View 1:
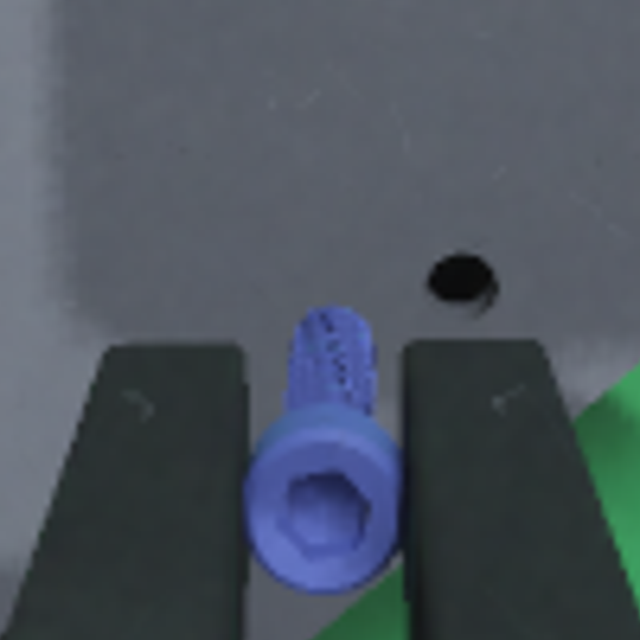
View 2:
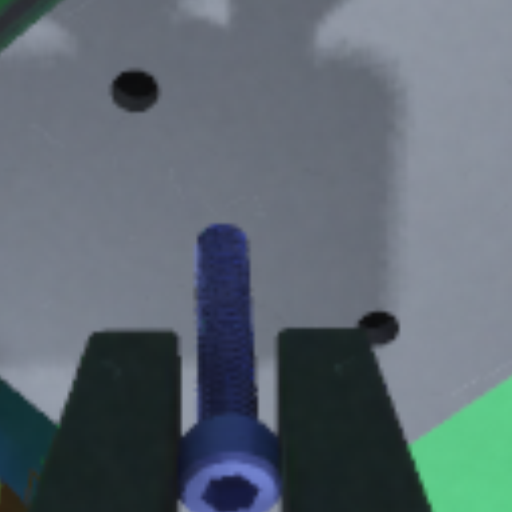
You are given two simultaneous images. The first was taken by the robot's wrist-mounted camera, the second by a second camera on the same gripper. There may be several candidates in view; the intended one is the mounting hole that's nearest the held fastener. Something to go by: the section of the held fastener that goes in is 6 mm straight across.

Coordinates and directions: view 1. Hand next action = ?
Swing the held fastener's tail end 7° farther from the camera, pivoting on its tip. Move the held fastener 1.07 cm right and 0.72 cm farther from the camera. Then slide it straight in.
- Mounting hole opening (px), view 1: [461, 288]
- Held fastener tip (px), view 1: [332, 344]
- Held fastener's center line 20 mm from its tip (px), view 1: [328, 432]
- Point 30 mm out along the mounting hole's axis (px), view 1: [493, 438]
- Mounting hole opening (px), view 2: [134, 91]
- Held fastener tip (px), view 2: [221, 242]
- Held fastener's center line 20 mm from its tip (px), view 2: [226, 374]
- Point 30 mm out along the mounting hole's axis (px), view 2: [116, 211]
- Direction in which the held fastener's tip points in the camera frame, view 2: [-0.05, -0.48, 0.87]
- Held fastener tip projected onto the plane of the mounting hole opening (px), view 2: [222, 130]
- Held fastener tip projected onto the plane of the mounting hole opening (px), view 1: [330, 223]
